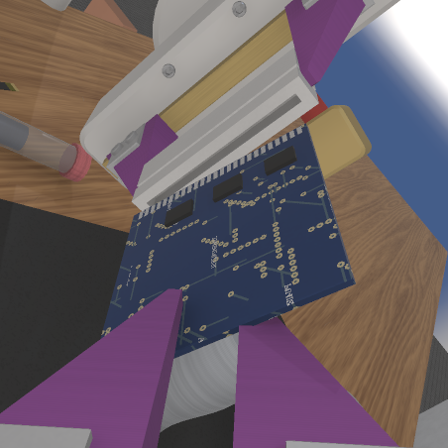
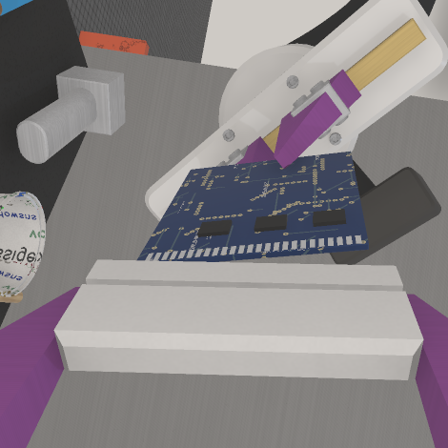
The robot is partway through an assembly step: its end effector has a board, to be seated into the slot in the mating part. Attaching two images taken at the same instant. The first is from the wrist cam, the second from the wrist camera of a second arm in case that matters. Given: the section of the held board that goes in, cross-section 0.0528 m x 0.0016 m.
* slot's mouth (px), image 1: (217, 156)
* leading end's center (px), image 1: (215, 174)
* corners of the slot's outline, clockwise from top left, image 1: (146, 203), (295, 93), (301, 101), (152, 209)
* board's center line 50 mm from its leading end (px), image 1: (210, 303)
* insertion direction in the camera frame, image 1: [0.06, -0.64, 0.77]
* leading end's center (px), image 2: (247, 256)
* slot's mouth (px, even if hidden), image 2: (245, 281)
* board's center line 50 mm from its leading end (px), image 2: (266, 173)
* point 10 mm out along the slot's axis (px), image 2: (248, 256)
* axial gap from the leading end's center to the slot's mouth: 9.4 mm
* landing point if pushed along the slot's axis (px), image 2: (245, 280)
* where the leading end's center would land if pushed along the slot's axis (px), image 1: (218, 156)

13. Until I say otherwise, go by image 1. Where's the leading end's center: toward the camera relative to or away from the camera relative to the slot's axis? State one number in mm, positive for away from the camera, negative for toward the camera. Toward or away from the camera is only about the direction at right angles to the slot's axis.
0.1

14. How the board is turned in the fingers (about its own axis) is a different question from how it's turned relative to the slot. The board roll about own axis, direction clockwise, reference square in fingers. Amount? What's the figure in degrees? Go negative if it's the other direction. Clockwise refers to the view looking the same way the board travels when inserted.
-31

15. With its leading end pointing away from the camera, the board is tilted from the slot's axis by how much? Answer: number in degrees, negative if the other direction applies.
2

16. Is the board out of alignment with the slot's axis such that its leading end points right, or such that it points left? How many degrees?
left, 2 degrees

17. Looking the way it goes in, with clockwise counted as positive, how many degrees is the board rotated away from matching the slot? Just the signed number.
+9

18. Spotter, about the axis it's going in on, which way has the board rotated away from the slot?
Clockwise

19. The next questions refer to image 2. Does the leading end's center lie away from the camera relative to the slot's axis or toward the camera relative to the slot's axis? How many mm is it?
toward, 0.2 mm

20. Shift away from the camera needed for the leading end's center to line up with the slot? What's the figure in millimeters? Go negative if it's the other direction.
0.2
